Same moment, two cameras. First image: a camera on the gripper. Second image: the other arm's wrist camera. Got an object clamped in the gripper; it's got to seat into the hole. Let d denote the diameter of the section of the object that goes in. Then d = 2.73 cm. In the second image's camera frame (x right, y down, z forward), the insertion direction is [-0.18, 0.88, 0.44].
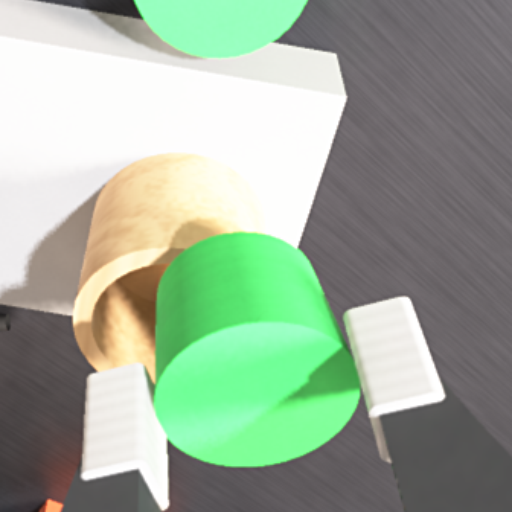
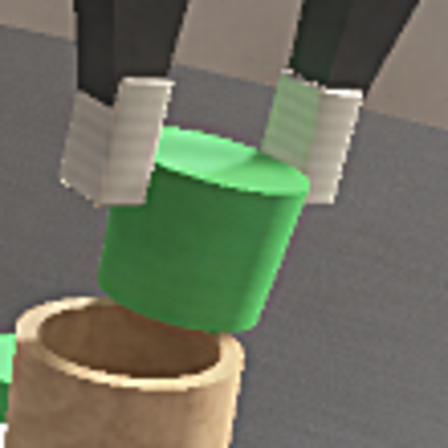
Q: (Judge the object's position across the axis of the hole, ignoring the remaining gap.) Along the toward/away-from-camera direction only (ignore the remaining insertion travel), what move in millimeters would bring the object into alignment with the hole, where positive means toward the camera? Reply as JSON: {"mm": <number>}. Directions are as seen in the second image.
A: {"mm": 13}

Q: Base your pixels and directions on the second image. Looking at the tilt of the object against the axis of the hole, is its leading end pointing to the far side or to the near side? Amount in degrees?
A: 2 degrees to the near side

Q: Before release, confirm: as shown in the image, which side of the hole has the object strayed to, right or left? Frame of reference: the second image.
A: Right

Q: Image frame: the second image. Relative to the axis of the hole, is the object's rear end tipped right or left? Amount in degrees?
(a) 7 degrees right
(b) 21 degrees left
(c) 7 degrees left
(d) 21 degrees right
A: a

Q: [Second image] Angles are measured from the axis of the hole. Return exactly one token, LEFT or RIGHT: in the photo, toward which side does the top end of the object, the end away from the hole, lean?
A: RIGHT
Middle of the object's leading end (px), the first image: [236, 296]
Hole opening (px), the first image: [171, 328]
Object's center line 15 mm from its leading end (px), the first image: [249, 361]
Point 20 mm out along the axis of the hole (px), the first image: [165, 414]
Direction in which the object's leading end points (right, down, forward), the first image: [-0.04, -0.63, 0.77]
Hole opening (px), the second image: [130, 340]
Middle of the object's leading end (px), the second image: [177, 297]
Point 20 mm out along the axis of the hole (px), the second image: [148, 211]
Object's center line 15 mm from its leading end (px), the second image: [203, 207]
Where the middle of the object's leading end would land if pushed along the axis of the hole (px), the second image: [174, 315]
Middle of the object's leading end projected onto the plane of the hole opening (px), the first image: [235, 284]

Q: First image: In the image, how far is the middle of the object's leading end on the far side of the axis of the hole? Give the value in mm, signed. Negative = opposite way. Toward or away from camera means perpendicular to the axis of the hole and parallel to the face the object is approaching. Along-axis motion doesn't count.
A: -10

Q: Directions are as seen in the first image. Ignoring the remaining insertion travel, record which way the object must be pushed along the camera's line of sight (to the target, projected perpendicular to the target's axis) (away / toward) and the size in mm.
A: Away, 10 mm
